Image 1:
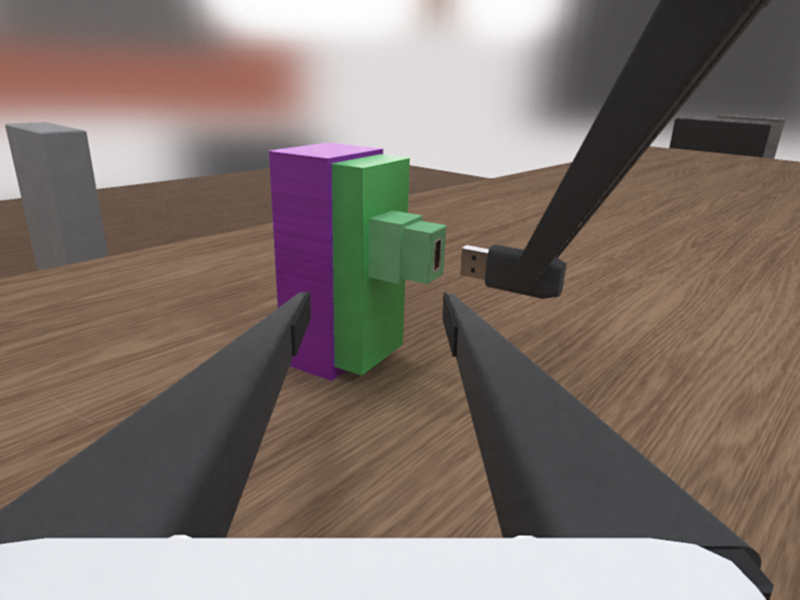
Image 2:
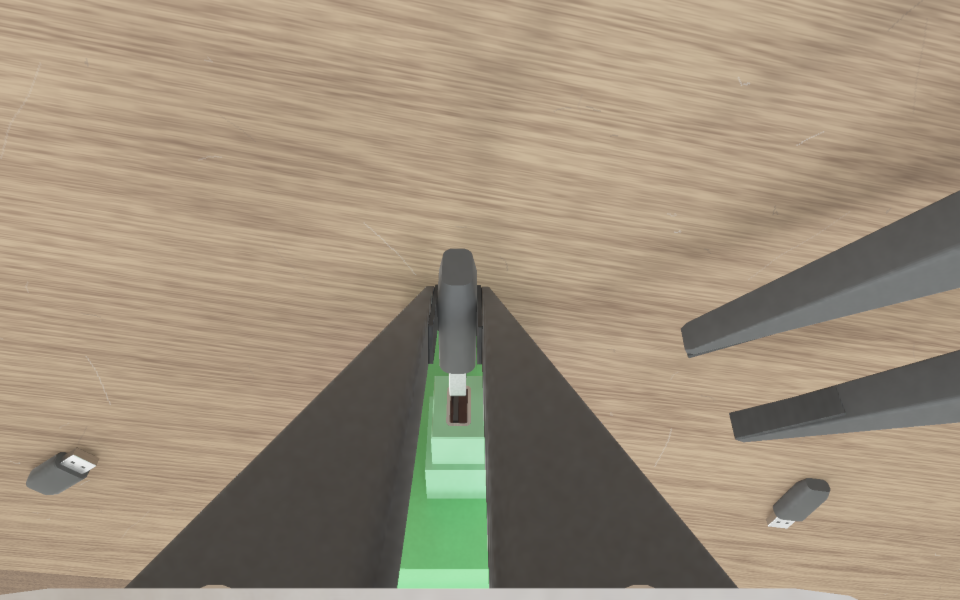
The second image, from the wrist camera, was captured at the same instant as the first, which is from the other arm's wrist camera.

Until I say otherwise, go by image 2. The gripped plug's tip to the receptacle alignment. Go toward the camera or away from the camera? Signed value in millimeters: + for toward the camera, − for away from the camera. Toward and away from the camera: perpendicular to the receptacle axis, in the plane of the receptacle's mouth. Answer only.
0.1
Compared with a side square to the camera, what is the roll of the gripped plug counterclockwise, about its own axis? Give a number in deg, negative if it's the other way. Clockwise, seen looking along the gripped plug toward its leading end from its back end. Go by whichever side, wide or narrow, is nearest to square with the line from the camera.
-1
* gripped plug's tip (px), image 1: (462, 260)
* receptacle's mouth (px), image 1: (437, 254)
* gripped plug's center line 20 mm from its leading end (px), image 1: (508, 269)
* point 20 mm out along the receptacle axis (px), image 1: (481, 263)
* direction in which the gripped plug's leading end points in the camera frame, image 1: [-0.86, -0.22, 0.46]
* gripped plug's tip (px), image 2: (458, 378)
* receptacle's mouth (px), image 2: (458, 405)
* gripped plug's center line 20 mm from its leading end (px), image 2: (457, 329)
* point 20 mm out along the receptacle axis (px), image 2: (458, 359)
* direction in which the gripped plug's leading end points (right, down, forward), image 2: [-0.02, 0.72, 0.69]
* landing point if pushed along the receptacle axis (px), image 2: (458, 404)
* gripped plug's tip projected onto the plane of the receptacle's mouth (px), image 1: (437, 255)
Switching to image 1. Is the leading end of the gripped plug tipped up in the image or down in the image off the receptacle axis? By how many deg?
0°
